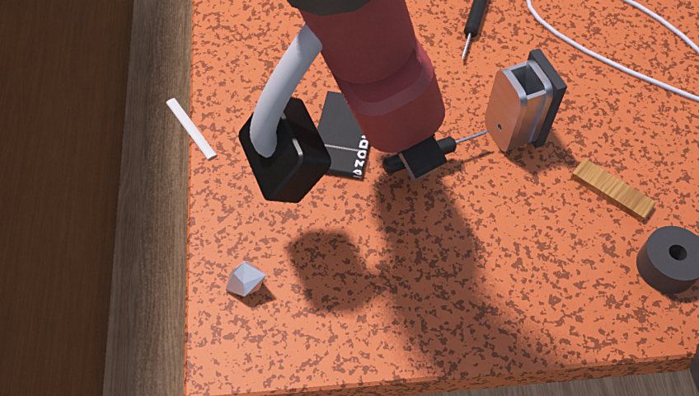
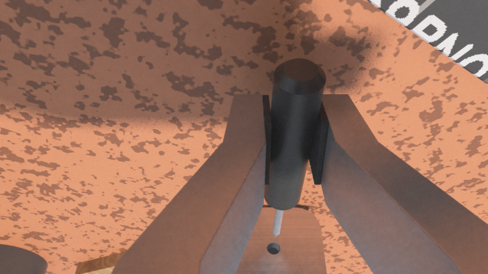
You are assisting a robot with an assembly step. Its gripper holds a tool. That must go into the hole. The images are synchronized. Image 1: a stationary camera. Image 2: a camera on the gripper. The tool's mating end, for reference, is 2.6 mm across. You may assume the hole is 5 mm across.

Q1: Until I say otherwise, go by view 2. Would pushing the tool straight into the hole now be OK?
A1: Yes. It's lined up and straight, so guide it straight in.
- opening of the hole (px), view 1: [499, 127]
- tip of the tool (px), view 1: [489, 131]
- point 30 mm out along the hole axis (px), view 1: [461, 140]
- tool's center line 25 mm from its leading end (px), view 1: [457, 142]
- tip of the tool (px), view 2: [275, 236]
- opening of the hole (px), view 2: [273, 248]
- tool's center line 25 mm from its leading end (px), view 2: [280, 201]
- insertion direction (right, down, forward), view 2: [0.00, 0.63, 0.78]
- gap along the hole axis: 7.8 mm
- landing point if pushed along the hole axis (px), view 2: [274, 246]
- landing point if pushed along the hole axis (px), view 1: [499, 127]
